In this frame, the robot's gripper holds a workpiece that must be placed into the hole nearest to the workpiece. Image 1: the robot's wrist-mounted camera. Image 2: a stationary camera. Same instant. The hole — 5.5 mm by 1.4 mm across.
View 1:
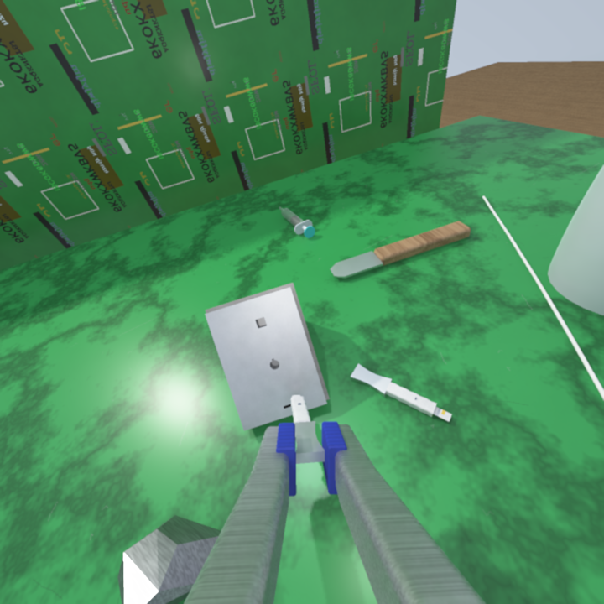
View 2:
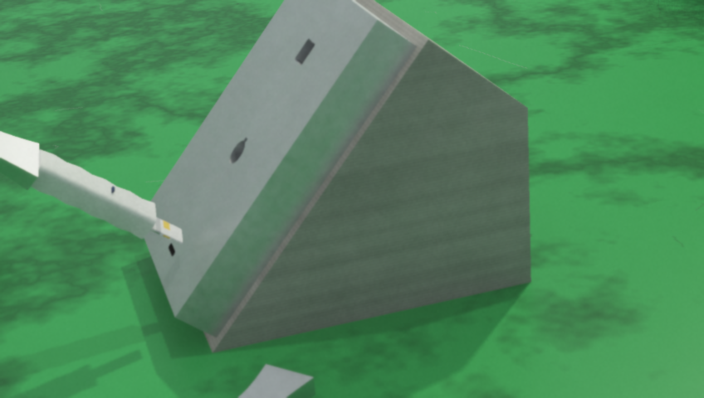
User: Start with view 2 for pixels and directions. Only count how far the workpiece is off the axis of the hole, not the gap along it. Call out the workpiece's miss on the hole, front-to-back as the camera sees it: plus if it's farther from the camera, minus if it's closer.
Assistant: -7.8 mm
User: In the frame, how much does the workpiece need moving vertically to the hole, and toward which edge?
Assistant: 3.4 mm, toward the bottom edge
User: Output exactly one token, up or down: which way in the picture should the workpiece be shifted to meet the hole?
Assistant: down
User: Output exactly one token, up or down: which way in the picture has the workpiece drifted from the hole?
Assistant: up
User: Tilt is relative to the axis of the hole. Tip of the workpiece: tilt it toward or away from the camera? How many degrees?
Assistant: Toward, 3°
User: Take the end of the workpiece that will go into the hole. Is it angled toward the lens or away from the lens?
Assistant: Away from the lens
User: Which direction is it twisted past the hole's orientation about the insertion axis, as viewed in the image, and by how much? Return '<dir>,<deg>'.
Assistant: clockwise,17
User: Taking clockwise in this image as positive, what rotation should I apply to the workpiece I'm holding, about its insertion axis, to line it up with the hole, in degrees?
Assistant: -17°
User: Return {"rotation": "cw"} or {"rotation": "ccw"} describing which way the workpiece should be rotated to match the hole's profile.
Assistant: {"rotation": "ccw"}
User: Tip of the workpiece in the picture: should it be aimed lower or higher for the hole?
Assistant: lower
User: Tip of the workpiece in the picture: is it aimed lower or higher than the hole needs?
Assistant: higher
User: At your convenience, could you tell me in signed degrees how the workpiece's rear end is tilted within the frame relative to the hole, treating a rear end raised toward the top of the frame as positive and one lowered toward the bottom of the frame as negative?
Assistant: -2°
